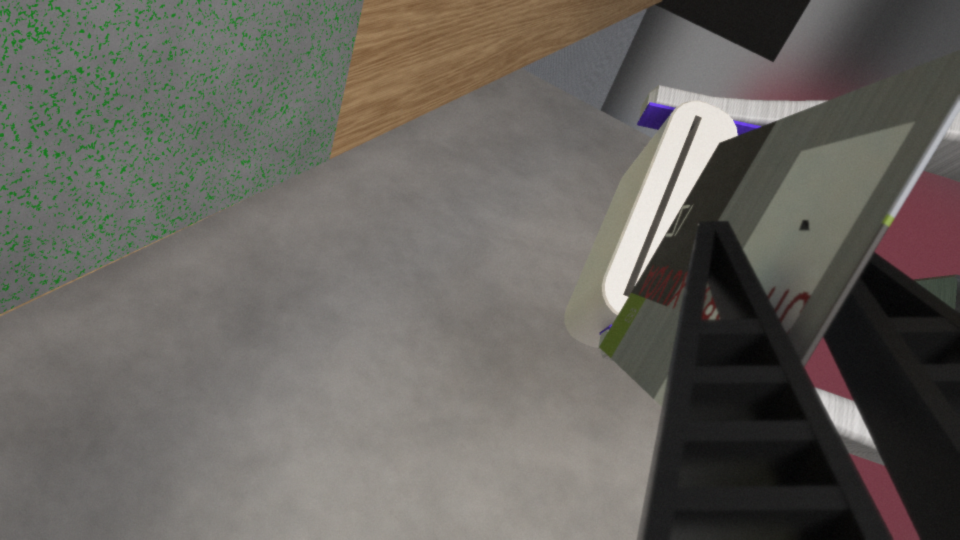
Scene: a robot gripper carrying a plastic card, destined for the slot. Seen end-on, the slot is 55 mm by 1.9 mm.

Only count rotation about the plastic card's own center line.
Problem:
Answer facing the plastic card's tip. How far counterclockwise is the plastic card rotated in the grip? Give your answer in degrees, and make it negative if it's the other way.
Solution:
30
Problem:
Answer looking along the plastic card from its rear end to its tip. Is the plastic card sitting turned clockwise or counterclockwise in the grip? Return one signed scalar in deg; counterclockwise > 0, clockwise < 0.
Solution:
-30
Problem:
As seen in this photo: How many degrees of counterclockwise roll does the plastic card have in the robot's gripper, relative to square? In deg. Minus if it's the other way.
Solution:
-30
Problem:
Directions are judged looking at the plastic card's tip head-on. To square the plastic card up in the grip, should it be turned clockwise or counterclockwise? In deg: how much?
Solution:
30° clockwise
